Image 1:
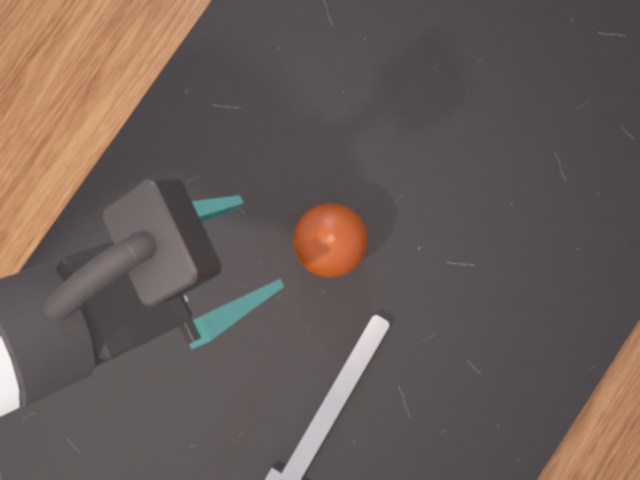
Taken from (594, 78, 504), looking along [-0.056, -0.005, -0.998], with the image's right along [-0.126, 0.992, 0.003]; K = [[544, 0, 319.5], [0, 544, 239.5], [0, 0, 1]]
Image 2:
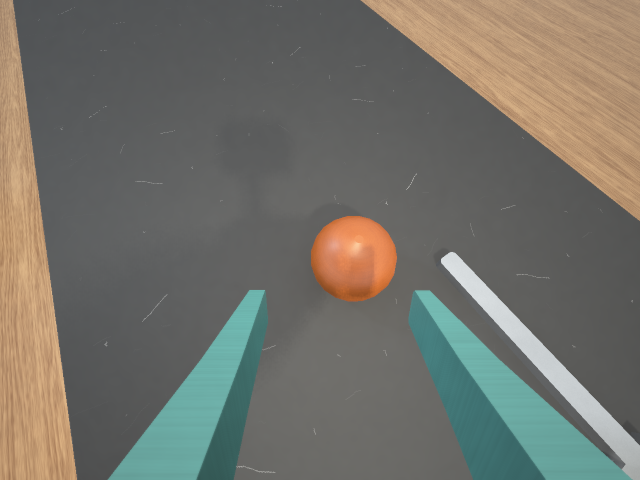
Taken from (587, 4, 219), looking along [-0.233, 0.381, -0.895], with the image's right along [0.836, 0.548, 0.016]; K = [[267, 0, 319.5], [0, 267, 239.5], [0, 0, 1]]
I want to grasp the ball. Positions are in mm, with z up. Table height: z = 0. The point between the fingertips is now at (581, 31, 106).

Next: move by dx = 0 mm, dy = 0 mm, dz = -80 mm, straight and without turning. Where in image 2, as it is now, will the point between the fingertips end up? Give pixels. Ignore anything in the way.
(329, 331)

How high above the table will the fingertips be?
26 mm

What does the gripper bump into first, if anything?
Nothing

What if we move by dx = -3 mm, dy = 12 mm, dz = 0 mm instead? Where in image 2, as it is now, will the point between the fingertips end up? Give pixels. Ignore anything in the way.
(347, 278)

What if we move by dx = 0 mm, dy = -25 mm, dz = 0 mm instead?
(307, 359)

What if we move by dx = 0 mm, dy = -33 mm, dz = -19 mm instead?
(296, 377)

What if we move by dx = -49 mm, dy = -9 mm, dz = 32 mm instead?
(211, 228)
